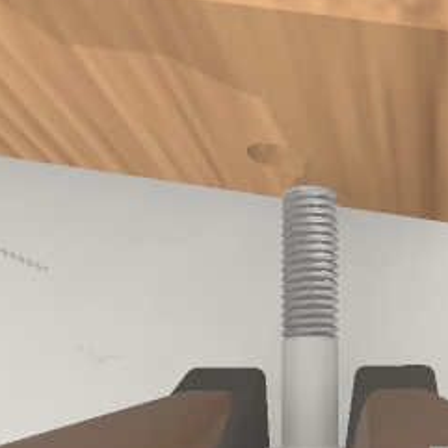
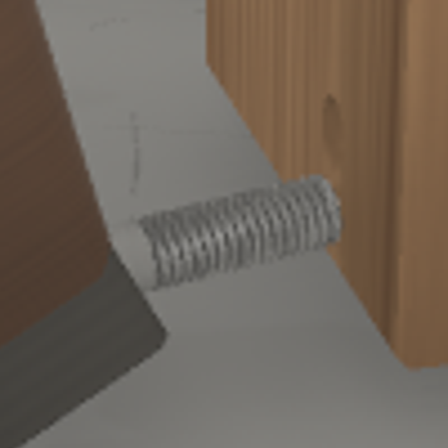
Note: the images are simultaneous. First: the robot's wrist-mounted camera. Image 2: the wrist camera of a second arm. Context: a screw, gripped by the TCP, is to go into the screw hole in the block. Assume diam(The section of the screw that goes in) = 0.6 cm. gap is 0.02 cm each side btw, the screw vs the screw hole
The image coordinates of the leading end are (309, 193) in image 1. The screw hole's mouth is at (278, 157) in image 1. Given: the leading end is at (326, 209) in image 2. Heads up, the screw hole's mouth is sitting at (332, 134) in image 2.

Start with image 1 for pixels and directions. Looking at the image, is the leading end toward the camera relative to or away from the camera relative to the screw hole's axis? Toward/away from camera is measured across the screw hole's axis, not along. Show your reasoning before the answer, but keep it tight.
Image 1: leading end at (309, 193), screw hole at (278, 157)
Image 2: leading end at (326, 209), screw hole at (332, 134)
Let g be the gap along the axis, d the offset away from image 1's camera, and s the offset to the right in image 1
s ≈ 3.9 mm
In image 1 it looks 2.8 mm out along the axis: 0.92 g + 0.39 d - 0.01 s = 2.8
In image 2 it looks 5.9 mm across the axis (down is positive): 0.8 d + 0.6 s = 5.9
Solving: g = 1.2 mm, d = 4.4 mm
So: Away

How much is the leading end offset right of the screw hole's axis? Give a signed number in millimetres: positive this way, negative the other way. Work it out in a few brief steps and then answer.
Leading end at (309, 193), screw hole at (278, 157)
Gap along the axis ≈ 1.2 mm
Pushed straight in, it lands at (312, 183)
Its miss has a component of 38.4 px right
Scale that way ≈ 9.78 px/mm
Offset = 38.4 / 9.78 = 3.9 mm
So: +3.9

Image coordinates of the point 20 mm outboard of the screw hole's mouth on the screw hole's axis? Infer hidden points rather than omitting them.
(236, 348)

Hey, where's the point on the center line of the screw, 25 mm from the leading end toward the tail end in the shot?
(309, 428)

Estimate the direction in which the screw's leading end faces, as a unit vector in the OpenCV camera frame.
[-0.01, -0.99, 0.13]

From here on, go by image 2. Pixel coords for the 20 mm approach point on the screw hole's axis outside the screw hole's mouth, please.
(85, 155)

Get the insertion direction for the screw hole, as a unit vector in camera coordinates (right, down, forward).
[0.96, -0.08, 0.26]

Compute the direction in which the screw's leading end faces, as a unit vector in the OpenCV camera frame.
[0.89, -0.21, 0.39]

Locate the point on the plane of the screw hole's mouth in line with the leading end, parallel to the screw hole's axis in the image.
(340, 207)
